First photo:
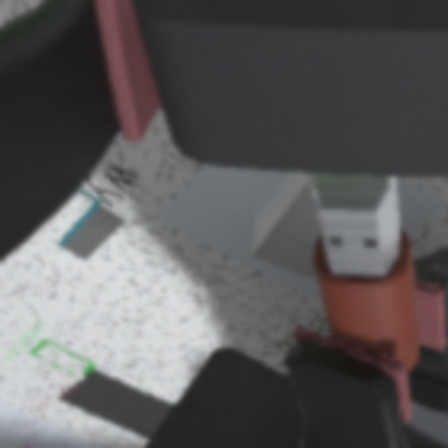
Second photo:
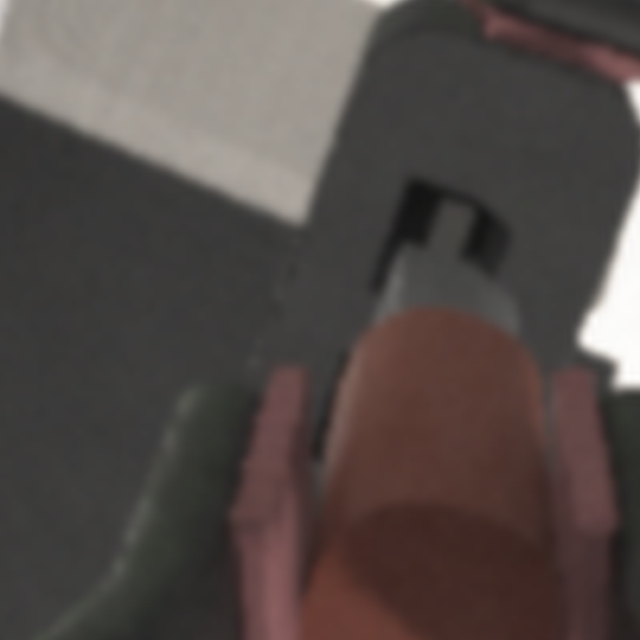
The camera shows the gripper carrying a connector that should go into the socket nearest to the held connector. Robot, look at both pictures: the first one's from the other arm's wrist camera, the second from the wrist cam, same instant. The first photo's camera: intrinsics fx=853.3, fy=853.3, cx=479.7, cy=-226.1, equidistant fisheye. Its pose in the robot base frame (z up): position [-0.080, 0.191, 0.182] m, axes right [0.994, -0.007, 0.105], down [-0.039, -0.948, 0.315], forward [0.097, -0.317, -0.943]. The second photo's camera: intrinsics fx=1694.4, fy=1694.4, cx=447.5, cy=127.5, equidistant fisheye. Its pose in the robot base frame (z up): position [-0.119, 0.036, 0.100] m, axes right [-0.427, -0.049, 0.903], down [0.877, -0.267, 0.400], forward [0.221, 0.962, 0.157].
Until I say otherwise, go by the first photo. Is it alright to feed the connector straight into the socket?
Yes. It's lined up and straight, so slide it straight in.
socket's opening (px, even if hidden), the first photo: [337, 88]
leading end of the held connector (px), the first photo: [351, 181]
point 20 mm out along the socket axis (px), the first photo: [357, 221]
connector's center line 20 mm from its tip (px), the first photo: [368, 287]
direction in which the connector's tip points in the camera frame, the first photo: [0.00, -0.93, -0.38]
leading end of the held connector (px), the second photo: [440, 322]
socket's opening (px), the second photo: [443, 251]
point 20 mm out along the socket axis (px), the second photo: [438, 365]
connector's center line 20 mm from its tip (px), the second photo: [434, 467]
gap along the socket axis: 0.0132 m
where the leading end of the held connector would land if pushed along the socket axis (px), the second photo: [443, 252]
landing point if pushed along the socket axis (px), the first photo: [338, 88]
